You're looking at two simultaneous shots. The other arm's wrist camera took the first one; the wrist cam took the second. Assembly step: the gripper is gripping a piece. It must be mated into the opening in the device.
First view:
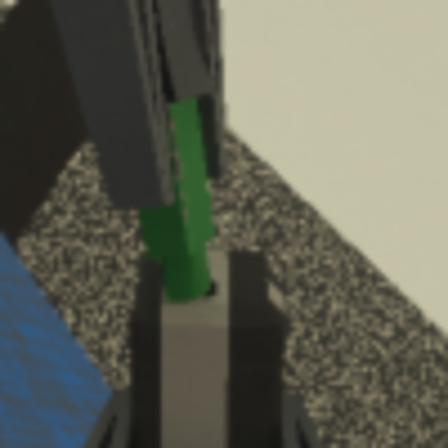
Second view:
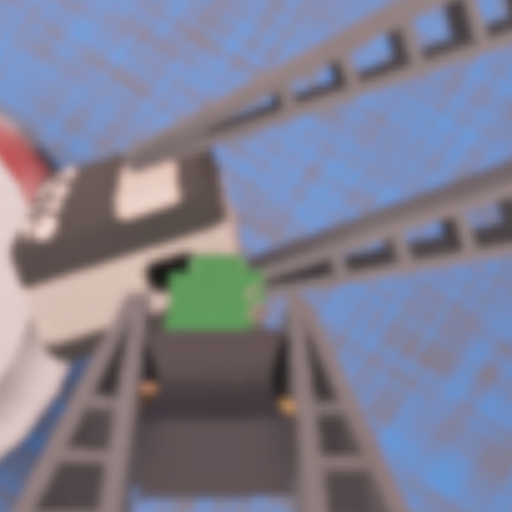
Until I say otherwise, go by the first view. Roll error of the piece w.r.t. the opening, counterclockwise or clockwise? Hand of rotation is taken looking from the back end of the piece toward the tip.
Clockwise
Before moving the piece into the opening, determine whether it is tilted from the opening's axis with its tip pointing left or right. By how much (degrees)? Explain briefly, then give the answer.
Tip at (189, 294)
10 mm back along its center line: (176, 211)
If it were straight, that would be at (190, 212)
The difference has a component of 14.4 px left
At about 8.62 px/mm, that's 14.4 / 8.62 = 1.7 mm
Its back end leans asin(1.7 / 10) = 10° that way, so its tip points right
=> Right, 10 degrees
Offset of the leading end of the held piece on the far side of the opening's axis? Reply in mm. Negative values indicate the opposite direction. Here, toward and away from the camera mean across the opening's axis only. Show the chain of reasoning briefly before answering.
The first view: tip at (189, 294), opening at (198, 288)
The second view: tip at (218, 267), opening at (173, 272)
Let g be the gap along the axis, d the offset away from the first view's camera, and s the offset to the right in the first view
s ≈ -1.1 mm
In the first view it looks -0.7 mm out along the axis: 0.95 g + 0.3 d = -0.7
In the second view it looks 5.7 mm across the axis (right is positive): -0.93 d - 0.36 s = 5.7
Solving: g = 1.1 mm, d = -5.7 mm
=> -5.7
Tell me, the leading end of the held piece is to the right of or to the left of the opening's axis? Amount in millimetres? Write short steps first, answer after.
Tip at (189, 294), opening at (198, 288)
Gap along the axis ≈ 1.0 mm
Pushed straight in, it lands at (189, 302)
Its miss has a component of 8.6 px left
Scale that way ≈ 8.23 px/mm
Offset = 8.6 / 8.23 = 1.0 mm
=> Left, 1.0 mm
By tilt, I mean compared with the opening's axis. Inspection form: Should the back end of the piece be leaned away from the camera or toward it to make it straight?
The back end should be leaned 6° toward the camera.
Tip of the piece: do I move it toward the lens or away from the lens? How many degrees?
Away from the lens, 6°
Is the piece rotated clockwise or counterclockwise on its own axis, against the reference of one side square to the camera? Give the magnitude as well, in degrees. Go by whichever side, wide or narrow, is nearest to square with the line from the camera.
Unclear from this view: somewhere between 30 degrees clockwise and 4 degrees counterclockwise. A closer look or another angle would help.
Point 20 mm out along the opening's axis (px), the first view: (201, 126)
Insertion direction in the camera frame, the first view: [-0.01, 0.94, 0.33]
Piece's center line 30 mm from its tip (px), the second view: (215, 404)
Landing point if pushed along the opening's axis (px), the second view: (218, 265)
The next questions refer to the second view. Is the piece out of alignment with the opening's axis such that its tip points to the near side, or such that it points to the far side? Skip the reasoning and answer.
Near side
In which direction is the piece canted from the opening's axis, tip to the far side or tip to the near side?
Near side
